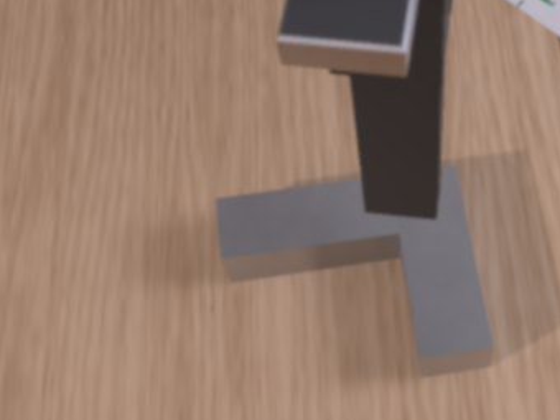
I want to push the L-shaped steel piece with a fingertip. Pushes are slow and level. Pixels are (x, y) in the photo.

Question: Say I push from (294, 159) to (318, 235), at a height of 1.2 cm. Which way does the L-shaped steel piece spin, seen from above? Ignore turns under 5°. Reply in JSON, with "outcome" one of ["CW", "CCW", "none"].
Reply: {"outcome": "CCW"}
